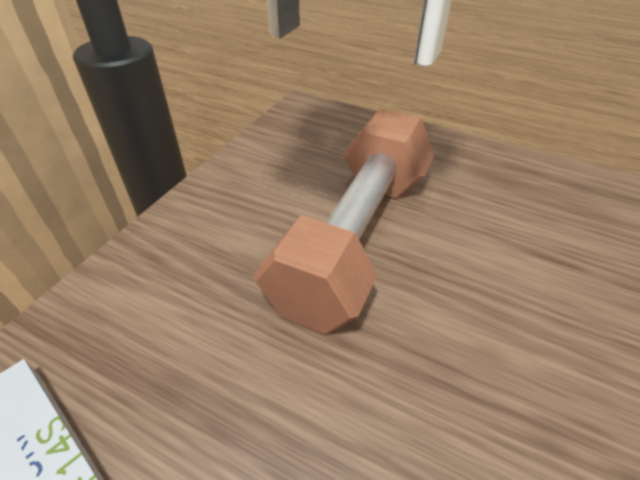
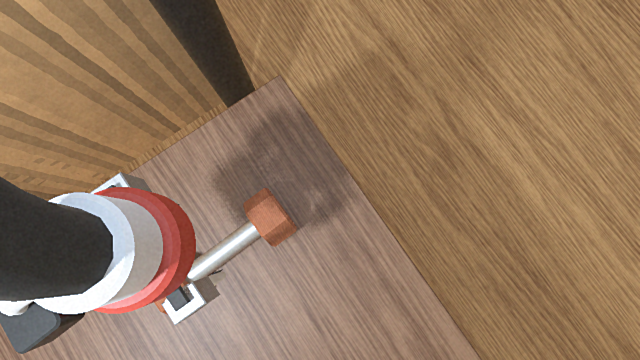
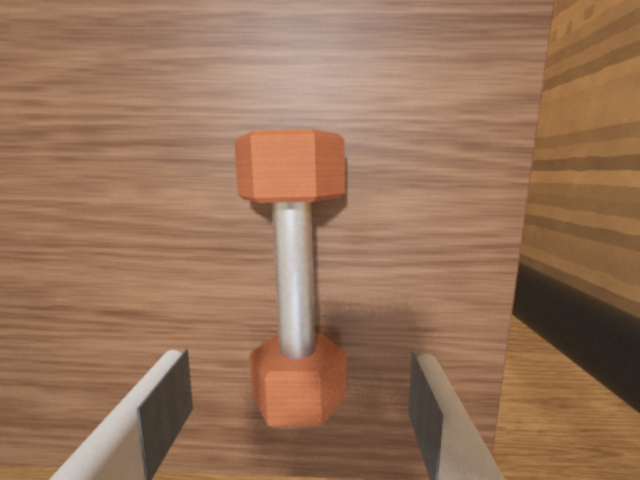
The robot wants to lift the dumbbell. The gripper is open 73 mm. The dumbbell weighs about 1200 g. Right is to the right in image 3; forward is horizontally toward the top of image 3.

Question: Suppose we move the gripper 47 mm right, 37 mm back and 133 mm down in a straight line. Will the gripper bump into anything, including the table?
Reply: Yes.
